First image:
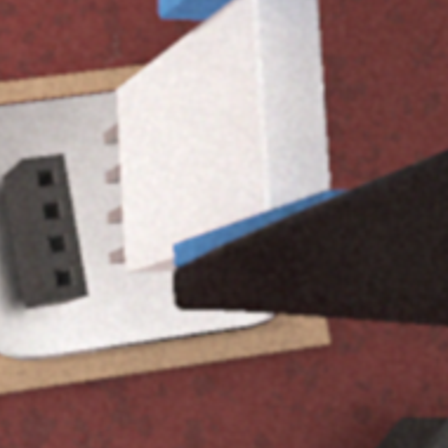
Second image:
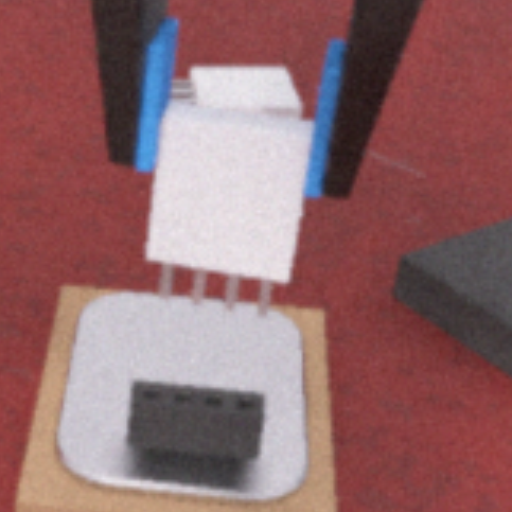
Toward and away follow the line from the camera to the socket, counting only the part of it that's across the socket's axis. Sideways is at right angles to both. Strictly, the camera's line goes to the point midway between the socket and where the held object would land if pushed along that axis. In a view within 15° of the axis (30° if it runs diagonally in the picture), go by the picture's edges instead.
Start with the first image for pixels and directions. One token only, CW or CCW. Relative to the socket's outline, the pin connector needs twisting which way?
CCW
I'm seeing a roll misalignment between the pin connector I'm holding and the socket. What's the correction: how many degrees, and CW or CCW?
7° CCW
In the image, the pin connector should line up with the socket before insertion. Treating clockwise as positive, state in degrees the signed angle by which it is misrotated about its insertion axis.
+7°
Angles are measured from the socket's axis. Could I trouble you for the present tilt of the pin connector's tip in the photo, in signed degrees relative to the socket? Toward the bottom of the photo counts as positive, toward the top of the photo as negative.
-2°
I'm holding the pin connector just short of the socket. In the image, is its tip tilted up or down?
Up
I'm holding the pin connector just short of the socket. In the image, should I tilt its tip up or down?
Down
